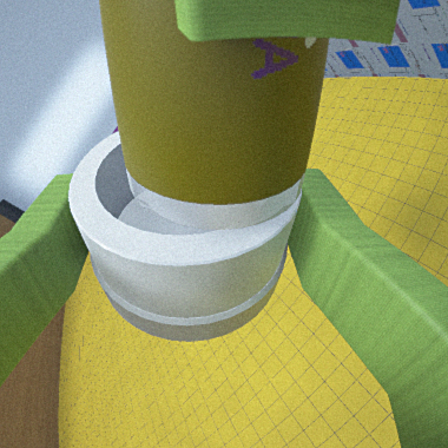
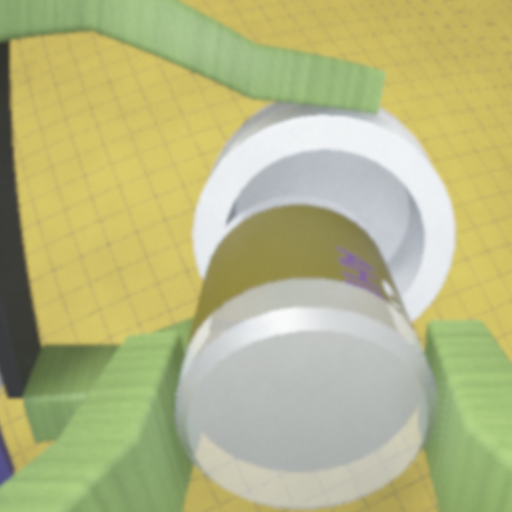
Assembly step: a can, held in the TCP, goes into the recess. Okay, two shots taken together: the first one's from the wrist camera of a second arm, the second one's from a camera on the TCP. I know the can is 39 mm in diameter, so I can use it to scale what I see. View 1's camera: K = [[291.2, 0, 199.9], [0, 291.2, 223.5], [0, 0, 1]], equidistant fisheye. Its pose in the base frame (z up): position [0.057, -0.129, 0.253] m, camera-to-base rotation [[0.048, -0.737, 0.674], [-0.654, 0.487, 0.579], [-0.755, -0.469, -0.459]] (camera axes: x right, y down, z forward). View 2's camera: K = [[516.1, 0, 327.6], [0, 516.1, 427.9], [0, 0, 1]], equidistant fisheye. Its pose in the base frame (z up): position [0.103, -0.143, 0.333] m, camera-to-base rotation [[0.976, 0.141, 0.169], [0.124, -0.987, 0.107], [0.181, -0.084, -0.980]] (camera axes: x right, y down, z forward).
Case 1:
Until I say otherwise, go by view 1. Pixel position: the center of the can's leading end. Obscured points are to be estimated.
(215, 175)
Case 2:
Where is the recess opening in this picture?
(184, 165)
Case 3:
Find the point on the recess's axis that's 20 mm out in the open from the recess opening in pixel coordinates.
(180, 89)
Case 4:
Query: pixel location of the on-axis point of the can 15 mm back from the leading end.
(216, 114)
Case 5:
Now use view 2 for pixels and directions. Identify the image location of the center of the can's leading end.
(295, 275)
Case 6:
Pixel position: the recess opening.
(324, 246)
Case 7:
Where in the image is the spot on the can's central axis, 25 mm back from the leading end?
(300, 335)
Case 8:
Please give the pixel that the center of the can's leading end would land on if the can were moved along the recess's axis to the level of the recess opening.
(295, 273)
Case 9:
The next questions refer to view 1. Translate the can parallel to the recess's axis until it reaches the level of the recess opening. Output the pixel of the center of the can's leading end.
(215, 179)
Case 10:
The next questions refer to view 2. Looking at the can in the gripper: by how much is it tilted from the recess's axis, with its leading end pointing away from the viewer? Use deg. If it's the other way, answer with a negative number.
0
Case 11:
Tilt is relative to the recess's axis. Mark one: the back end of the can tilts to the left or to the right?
right
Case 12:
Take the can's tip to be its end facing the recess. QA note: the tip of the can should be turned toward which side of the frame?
Right
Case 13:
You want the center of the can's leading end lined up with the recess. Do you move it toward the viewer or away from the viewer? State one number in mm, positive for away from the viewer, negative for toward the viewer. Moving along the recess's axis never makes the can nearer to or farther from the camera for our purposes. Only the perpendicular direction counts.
-6.7
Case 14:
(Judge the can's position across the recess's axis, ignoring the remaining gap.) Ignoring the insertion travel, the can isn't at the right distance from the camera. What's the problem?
It's too far from the camera.
